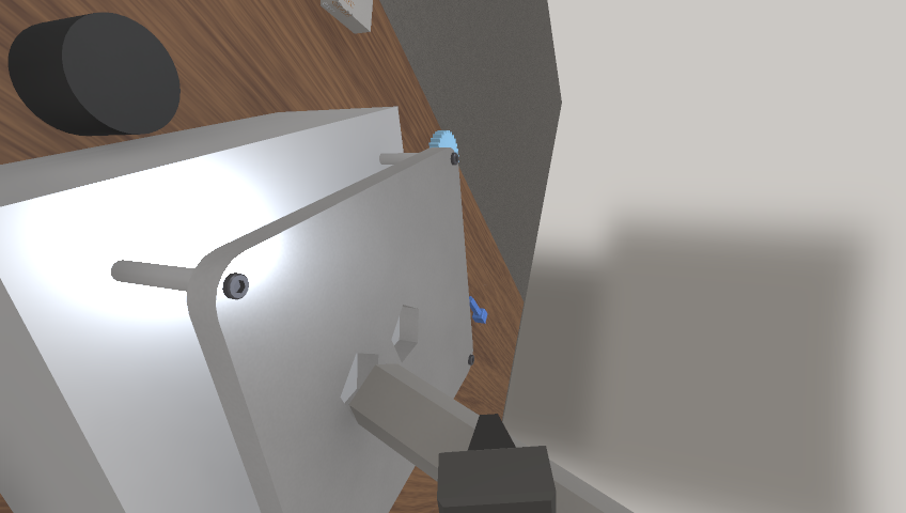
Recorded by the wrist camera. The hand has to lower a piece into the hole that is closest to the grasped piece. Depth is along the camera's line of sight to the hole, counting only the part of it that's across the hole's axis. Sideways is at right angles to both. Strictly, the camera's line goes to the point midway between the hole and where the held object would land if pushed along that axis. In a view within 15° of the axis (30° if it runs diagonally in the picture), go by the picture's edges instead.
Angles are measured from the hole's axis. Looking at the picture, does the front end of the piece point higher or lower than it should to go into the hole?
higher
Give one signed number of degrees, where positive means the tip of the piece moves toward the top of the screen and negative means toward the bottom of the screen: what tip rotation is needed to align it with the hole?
-18.9
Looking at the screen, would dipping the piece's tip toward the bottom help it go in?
Yes
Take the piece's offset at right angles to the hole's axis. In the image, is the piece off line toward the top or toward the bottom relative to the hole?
Toward the bottom
